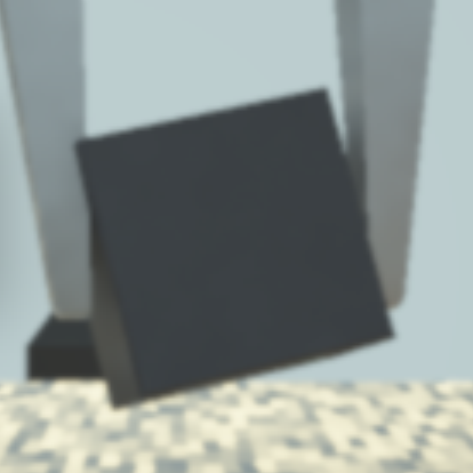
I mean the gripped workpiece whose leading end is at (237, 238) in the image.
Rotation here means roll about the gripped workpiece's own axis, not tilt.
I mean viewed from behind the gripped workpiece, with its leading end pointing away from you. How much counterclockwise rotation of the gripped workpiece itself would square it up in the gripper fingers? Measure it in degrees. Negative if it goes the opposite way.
12
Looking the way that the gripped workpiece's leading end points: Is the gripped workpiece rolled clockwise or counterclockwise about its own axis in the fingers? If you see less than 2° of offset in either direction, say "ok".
Clockwise
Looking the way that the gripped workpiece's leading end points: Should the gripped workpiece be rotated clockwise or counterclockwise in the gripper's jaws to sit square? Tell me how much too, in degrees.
12° counterclockwise
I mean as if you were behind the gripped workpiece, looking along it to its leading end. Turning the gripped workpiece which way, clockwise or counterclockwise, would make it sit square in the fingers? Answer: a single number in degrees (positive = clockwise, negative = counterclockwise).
-12
